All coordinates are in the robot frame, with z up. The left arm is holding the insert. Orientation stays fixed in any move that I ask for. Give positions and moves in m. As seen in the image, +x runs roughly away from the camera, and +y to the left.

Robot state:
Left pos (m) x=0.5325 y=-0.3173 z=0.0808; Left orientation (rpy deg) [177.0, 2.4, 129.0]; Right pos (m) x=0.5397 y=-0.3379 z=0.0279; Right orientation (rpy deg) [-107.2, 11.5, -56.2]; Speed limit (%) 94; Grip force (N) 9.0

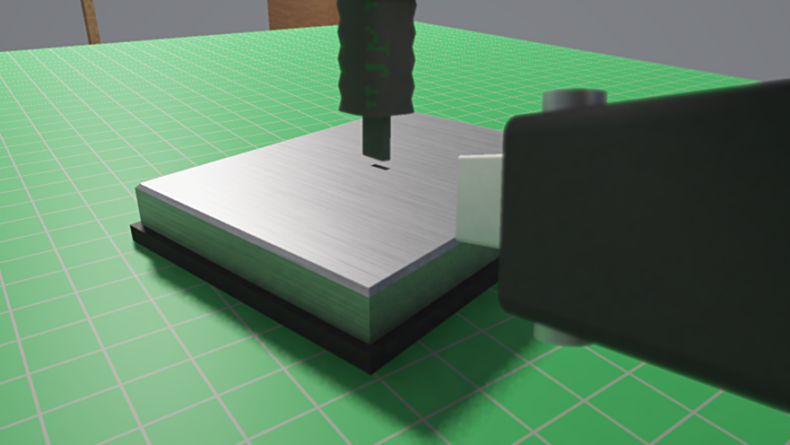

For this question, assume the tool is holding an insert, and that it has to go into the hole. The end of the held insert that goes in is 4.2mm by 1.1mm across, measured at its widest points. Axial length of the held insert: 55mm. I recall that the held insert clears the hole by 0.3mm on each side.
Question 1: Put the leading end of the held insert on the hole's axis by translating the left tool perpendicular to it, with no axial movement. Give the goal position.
x=0.5960 y=-0.3129 z=0.0808

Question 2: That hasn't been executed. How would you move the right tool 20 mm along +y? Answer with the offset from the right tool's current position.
x=0.0000 y=0.0200 z=0.0000

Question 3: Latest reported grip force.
9.0 N
